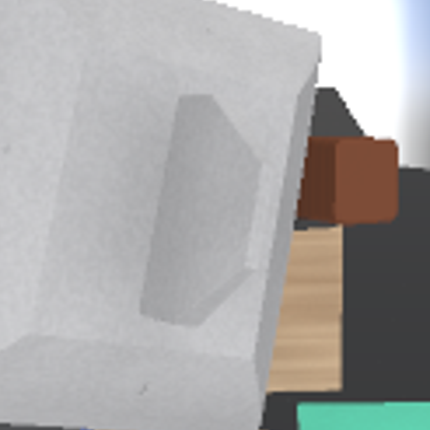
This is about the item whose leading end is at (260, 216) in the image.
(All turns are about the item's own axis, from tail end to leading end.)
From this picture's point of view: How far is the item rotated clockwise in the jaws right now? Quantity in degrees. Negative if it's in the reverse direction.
12
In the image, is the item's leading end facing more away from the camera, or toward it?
toward
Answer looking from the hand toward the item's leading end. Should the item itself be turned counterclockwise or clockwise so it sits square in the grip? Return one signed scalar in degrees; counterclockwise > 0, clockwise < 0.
-12
